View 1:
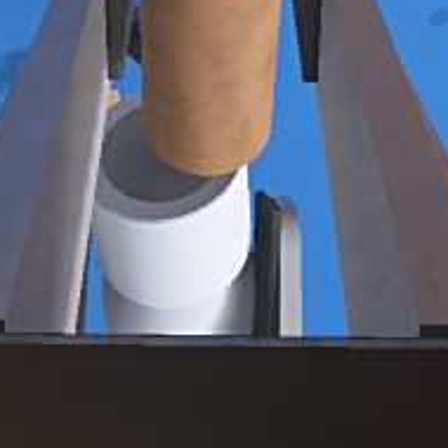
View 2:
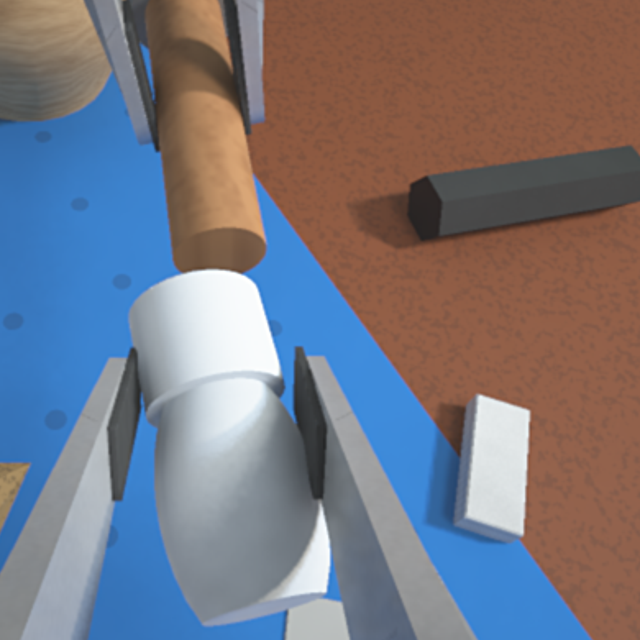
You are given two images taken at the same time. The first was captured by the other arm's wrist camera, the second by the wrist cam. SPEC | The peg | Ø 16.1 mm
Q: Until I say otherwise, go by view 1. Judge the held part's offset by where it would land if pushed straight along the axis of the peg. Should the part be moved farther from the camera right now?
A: No
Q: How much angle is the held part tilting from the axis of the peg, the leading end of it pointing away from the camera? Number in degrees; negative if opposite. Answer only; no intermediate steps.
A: +1.3
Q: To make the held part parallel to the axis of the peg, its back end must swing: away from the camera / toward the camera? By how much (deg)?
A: 1.3 degrees away
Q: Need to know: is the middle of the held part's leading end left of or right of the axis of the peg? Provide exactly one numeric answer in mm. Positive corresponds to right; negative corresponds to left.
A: -5.6
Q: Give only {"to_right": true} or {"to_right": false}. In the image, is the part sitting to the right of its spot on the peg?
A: {"to_right": false}
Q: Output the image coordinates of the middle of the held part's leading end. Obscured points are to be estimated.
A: (162, 149)
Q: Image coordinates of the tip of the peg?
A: (206, 121)
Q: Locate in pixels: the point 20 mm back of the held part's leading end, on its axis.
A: (175, 245)
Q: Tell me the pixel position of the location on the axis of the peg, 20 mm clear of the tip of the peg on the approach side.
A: (203, 220)
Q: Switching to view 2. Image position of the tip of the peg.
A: (219, 255)
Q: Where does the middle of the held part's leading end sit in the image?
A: (193, 307)
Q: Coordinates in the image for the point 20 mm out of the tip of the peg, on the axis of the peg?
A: (236, 362)
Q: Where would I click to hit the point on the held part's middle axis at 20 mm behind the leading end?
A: (219, 418)
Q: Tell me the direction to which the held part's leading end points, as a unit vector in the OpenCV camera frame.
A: [-0.22, -0.84, 0.50]
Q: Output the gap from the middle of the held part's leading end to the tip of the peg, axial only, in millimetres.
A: 8.0
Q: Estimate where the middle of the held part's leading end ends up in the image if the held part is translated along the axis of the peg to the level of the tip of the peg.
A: (188, 266)
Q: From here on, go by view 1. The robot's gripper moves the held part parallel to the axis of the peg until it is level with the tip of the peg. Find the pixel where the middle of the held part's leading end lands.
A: (162, 107)
